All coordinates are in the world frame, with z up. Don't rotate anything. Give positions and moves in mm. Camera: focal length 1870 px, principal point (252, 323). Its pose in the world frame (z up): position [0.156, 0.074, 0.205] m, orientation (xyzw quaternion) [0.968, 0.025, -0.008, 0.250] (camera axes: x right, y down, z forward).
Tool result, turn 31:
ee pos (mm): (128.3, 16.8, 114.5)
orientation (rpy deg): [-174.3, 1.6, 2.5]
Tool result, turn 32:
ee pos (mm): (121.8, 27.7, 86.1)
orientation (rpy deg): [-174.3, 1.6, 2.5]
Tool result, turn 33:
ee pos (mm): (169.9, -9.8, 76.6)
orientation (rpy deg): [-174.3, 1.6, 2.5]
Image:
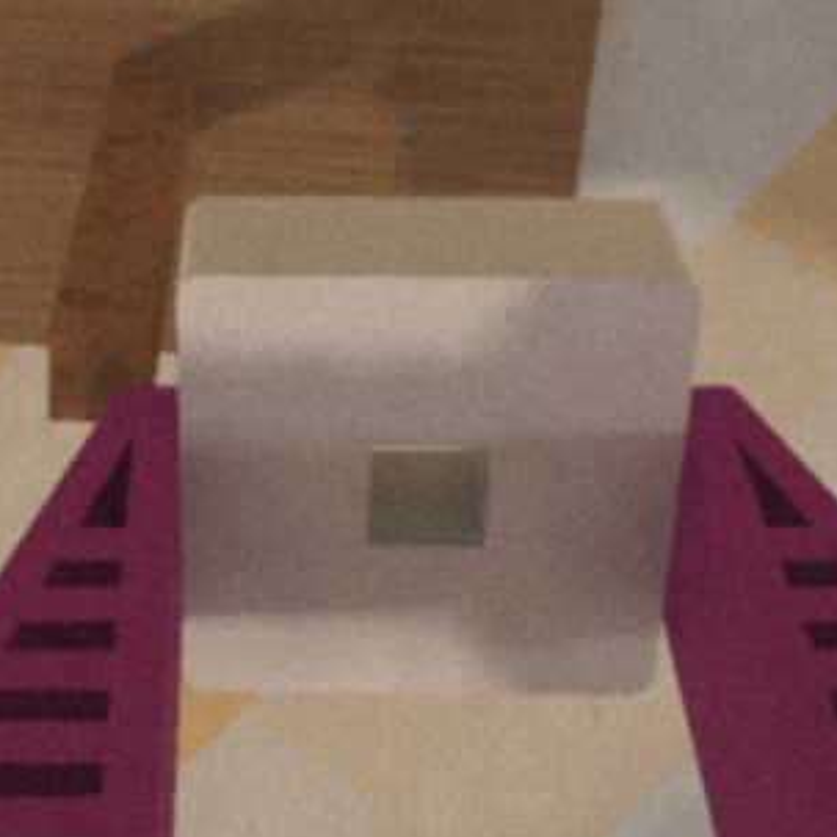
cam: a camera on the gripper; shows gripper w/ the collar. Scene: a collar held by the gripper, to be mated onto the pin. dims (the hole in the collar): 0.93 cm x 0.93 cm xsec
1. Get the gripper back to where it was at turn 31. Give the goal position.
(128.3, 16.8, 114.5)
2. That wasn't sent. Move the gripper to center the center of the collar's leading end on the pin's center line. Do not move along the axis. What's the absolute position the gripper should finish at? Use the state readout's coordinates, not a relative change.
(142.7, -10.0, 76.6)
